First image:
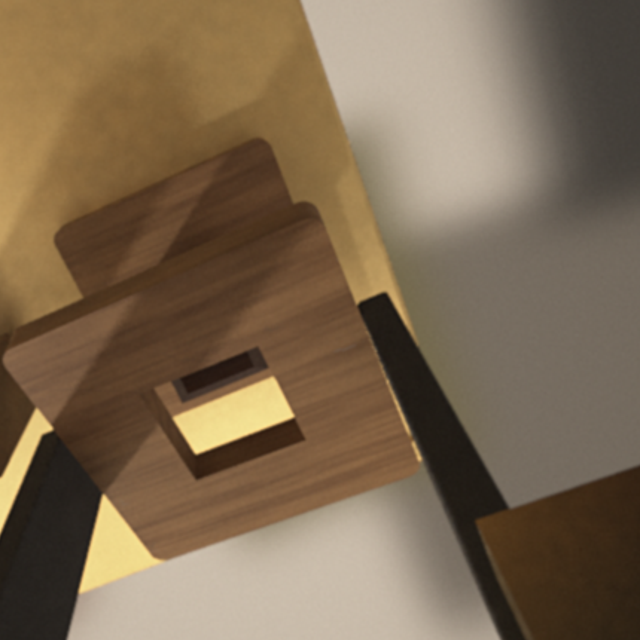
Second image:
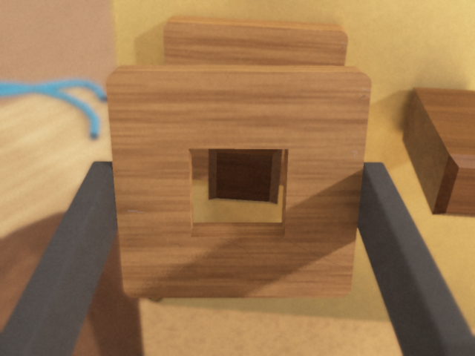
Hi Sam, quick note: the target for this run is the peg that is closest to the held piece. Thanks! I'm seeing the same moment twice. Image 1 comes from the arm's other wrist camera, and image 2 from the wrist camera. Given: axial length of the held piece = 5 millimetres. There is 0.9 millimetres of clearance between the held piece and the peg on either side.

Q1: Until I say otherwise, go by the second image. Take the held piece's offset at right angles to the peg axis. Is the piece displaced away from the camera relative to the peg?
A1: No

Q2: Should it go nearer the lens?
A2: No

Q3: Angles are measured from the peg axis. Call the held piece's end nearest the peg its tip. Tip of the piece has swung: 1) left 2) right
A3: 1

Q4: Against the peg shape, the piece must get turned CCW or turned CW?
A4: CW

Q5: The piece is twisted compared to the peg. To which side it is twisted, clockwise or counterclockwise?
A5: Counterclockwise

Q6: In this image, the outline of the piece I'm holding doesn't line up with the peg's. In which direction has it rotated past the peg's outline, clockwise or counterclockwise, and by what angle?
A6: Counterclockwise, 2°.

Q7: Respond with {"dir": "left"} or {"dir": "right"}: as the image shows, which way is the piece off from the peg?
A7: {"dir": "left"}

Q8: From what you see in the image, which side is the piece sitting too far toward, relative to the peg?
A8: The left

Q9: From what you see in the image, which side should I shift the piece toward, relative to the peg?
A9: The right

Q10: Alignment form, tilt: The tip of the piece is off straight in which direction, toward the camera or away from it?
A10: The tip is off straight by 11° away from the camera.

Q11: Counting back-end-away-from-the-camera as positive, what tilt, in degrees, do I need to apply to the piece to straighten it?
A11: 11 degrees
